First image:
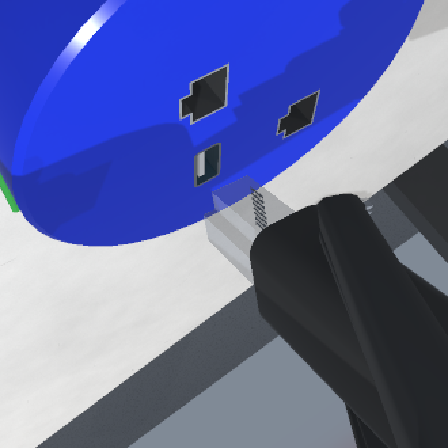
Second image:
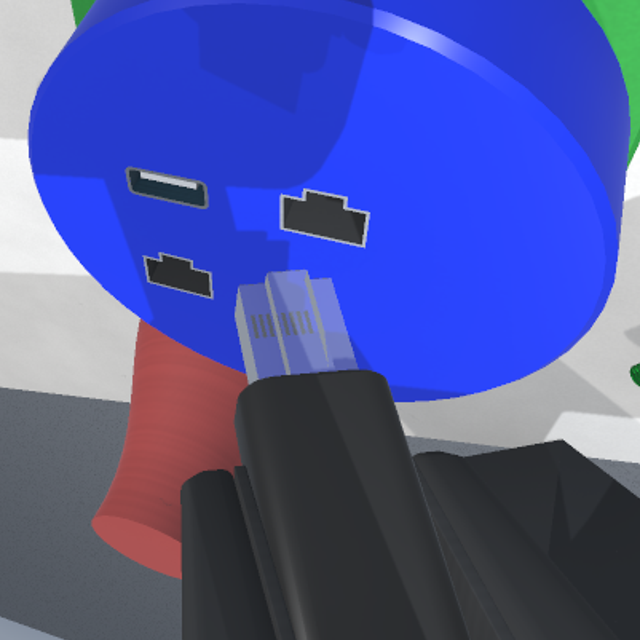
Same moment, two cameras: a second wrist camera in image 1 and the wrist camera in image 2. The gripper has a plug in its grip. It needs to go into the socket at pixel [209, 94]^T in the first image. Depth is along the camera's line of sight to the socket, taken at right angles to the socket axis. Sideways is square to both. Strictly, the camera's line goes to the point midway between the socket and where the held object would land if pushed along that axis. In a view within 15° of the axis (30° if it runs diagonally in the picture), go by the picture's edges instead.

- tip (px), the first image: (234, 212)
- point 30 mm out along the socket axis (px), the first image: (313, 227)
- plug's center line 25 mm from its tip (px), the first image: (337, 302)
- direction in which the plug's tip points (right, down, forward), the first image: [-0.44, -0.33, 0.84]
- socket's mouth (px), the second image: (323, 220)
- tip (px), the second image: (281, 295)
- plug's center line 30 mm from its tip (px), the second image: (338, 525)
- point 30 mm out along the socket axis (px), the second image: (263, 386)
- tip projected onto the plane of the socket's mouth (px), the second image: (324, 179)
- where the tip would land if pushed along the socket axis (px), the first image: (166, 117)
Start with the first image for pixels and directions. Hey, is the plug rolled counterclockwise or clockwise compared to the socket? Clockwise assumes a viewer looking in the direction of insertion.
clockwise
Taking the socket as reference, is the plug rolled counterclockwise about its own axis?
no
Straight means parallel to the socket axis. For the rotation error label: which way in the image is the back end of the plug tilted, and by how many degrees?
Right, 10.5°
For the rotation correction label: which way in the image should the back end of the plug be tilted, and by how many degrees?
Left, 10.5°
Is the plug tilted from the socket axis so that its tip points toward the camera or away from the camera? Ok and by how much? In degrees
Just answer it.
away, 25.9 degrees
